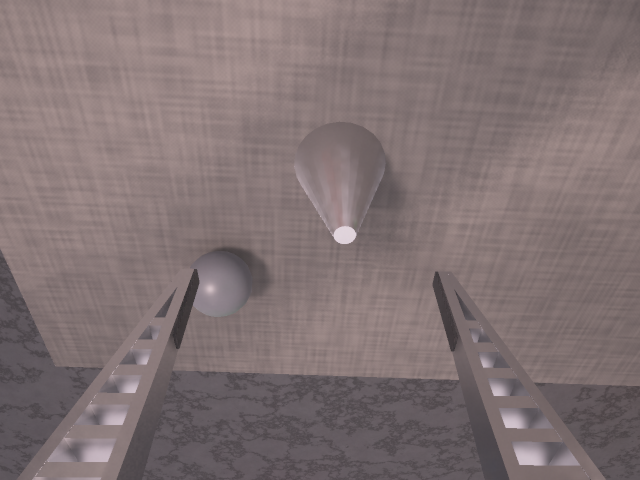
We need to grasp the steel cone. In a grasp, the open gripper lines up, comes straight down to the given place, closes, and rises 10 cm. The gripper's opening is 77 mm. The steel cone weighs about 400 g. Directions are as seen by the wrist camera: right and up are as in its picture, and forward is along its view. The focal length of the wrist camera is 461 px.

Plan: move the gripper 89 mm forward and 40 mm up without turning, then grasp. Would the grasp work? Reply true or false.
true

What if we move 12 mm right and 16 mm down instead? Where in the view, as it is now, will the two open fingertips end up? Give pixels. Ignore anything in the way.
(236, 324) and (470, 326)

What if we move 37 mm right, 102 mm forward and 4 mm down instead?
(315, 268) and (455, 269)
